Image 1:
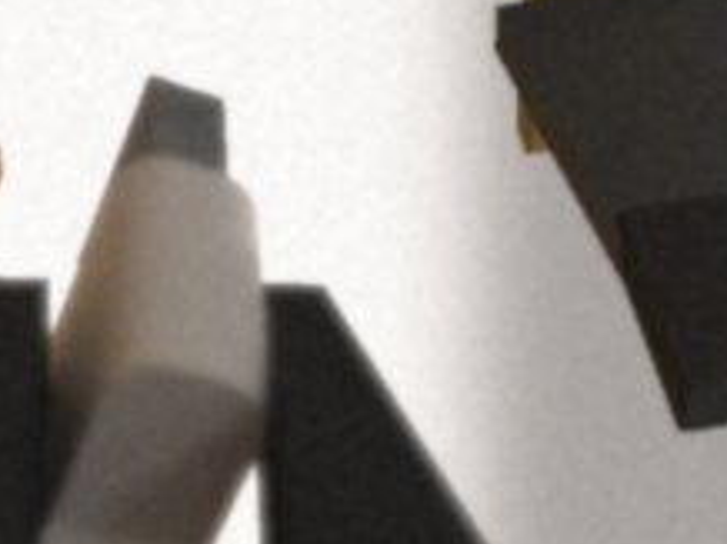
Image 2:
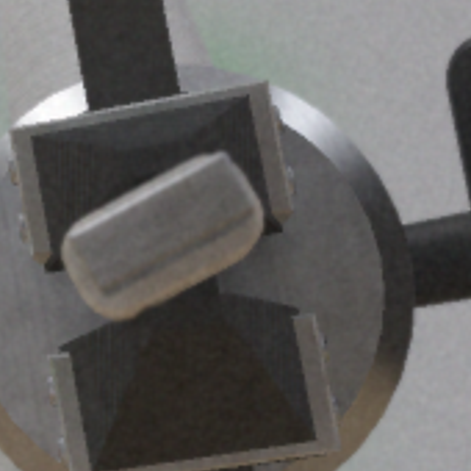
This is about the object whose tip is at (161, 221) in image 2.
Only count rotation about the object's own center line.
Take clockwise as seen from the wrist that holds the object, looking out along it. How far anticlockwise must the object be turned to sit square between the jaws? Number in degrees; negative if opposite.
19
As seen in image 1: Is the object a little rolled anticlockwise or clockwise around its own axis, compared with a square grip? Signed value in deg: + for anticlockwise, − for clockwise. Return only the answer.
-19
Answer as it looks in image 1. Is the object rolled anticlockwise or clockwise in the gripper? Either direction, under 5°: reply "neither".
Clockwise
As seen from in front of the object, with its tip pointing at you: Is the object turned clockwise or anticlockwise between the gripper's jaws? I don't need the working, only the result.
Anticlockwise
